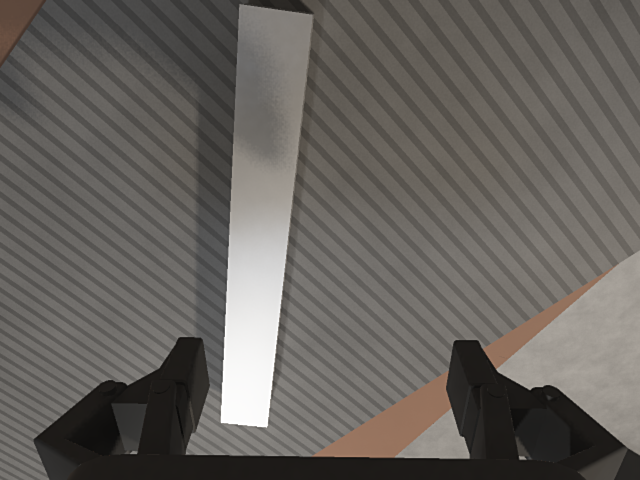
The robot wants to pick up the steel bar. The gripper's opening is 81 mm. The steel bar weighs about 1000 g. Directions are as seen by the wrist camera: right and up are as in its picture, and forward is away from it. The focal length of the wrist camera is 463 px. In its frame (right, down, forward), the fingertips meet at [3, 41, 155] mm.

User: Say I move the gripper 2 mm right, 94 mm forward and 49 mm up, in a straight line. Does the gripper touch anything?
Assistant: Yes.

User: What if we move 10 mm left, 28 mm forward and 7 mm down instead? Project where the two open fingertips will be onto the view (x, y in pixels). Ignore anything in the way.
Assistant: [200, 360] and [404, 362]

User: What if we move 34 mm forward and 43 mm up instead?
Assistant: [227, 236] and [425, 237]

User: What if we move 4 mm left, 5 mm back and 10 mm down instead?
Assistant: [191, 398] and [441, 401]

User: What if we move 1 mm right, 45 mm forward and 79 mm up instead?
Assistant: [234, 152] and [421, 153]

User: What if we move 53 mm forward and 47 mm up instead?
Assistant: [235, 226] and [416, 227]

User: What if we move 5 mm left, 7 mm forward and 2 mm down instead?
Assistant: [197, 362] and [428, 364]
